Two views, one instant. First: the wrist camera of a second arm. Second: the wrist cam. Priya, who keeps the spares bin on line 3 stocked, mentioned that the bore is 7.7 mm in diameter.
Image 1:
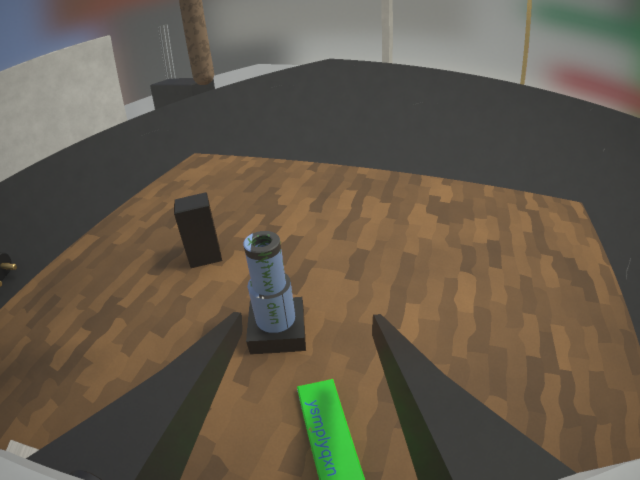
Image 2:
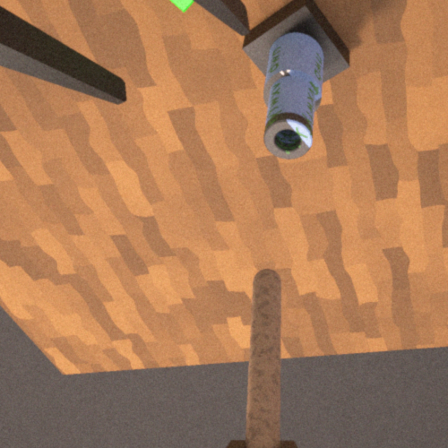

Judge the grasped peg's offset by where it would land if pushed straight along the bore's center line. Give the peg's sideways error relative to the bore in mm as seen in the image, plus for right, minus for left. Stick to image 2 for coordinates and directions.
-1.6 mm
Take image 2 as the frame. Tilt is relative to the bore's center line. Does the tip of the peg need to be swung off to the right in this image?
Yes.
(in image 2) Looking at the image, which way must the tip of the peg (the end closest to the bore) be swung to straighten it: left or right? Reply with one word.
right
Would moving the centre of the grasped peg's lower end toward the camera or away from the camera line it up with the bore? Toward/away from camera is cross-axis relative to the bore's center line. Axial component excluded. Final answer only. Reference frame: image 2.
Away
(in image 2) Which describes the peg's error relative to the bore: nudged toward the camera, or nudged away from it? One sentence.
It's nudged toward the camera.
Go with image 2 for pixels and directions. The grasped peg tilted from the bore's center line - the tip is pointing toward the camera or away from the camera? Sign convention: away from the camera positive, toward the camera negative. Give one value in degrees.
0.7
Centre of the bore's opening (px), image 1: (261, 240)
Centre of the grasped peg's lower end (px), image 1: (205, 84)
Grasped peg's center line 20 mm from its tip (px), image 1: (193, 16)
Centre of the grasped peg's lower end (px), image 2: (267, 272)
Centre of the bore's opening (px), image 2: (287, 140)
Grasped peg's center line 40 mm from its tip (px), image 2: (262, 440)
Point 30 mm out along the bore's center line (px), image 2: (280, 213)
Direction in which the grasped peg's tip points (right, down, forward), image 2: [0.00, -0.78, 0.62]
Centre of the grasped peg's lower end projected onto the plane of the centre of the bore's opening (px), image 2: (286, 101)
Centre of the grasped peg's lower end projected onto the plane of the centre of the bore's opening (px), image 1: (238, 260)
